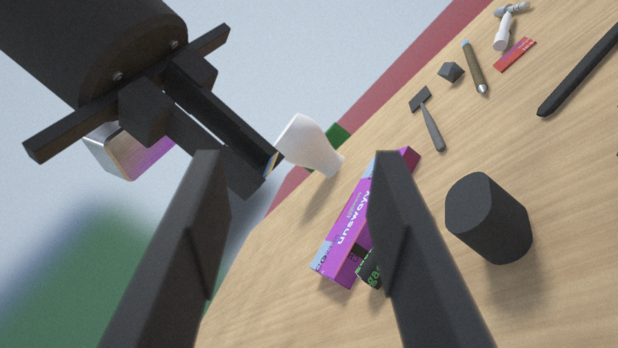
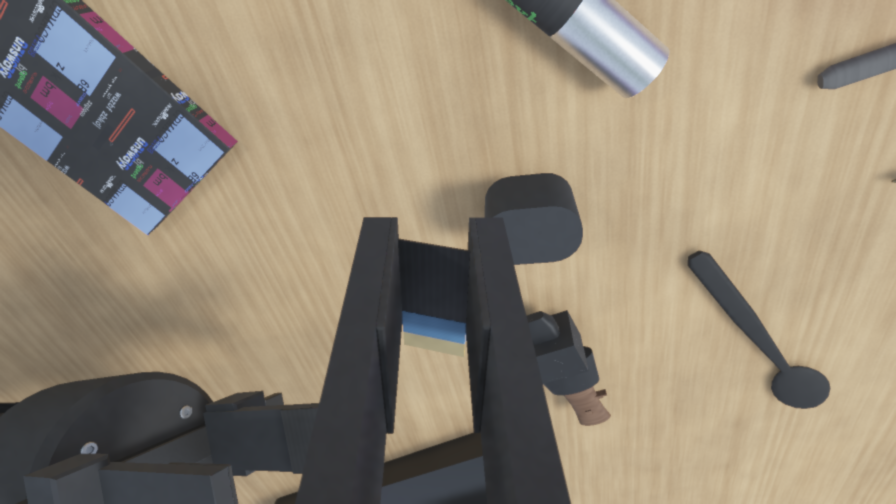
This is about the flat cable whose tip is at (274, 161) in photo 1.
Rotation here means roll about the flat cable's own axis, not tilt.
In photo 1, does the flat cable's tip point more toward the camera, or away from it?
toward
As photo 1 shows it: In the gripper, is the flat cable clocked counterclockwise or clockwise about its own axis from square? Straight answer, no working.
counterclockwise
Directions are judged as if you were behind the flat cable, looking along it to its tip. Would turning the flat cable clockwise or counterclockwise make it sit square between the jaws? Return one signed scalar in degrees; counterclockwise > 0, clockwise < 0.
16
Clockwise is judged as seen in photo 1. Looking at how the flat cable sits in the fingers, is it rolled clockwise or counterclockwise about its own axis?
counterclockwise
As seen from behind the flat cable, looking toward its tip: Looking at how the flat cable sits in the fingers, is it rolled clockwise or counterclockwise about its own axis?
clockwise
